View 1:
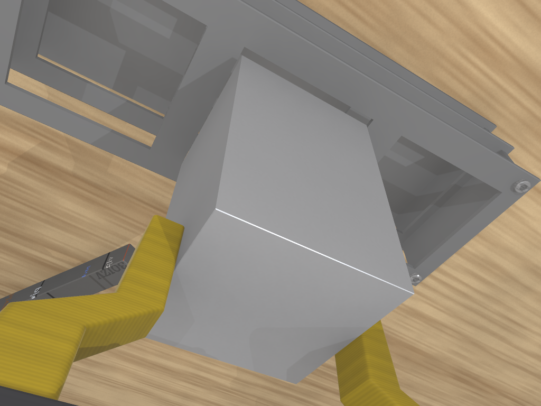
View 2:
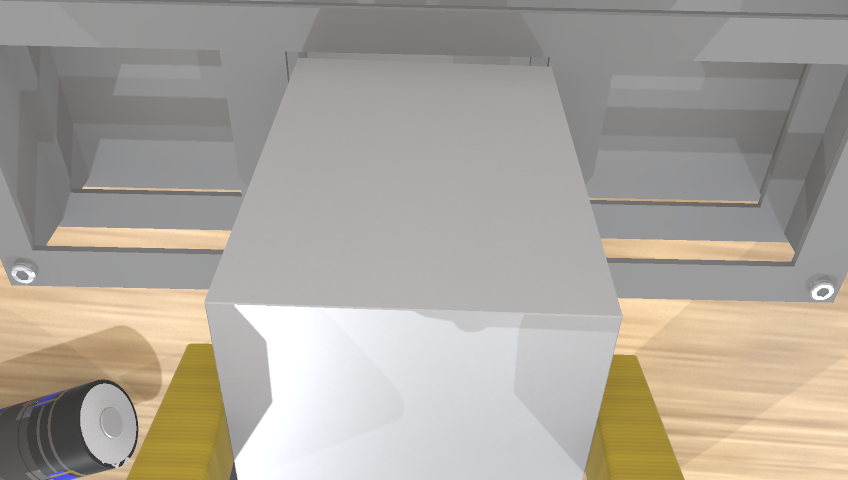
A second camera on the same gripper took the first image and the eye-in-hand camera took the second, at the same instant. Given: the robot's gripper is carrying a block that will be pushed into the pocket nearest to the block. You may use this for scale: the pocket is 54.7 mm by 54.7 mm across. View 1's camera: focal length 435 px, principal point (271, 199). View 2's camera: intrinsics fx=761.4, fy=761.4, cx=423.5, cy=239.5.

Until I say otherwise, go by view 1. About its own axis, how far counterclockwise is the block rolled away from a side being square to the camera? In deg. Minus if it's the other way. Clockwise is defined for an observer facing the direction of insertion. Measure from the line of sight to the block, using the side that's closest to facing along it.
-28

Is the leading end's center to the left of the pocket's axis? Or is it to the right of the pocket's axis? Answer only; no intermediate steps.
left

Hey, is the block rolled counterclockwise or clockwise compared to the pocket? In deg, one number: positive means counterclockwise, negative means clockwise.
0

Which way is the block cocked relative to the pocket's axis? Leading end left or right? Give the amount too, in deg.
right, 1°

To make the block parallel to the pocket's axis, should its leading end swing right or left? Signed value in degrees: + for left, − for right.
1

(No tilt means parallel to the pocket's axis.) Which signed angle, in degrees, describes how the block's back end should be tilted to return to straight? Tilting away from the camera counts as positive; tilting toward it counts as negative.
-2°

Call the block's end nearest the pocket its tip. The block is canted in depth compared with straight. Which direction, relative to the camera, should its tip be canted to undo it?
Away from the camera

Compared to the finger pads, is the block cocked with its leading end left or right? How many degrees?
left, 1°
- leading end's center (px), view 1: (270, 145)
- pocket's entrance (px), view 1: (273, 142)
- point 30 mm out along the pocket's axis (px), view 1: (273, 188)
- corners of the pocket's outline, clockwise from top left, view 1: (244, 46), (373, 119), (296, 215), (181, 163)
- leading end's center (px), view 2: (421, 170)
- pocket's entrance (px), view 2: (415, 166)
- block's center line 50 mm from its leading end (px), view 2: (415, 320)
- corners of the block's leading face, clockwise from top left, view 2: (298, 57), (551, 66), (524, 265), (312, 258)
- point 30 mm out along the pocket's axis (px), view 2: (413, 249)
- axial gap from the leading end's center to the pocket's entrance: 2.4 mm
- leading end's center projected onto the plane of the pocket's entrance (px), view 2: (421, 165)
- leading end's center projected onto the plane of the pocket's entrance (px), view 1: (270, 142)
